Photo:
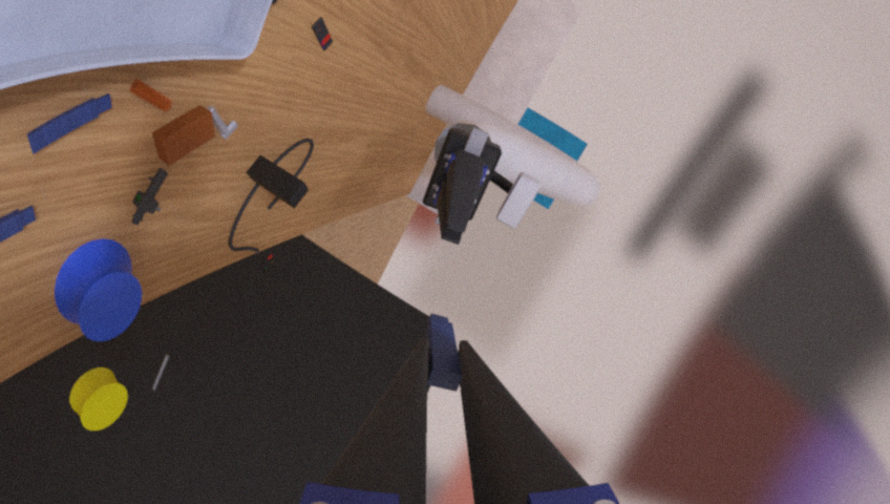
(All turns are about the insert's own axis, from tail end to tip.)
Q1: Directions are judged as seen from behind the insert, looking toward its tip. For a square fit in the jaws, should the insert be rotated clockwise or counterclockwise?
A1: counterclockwise
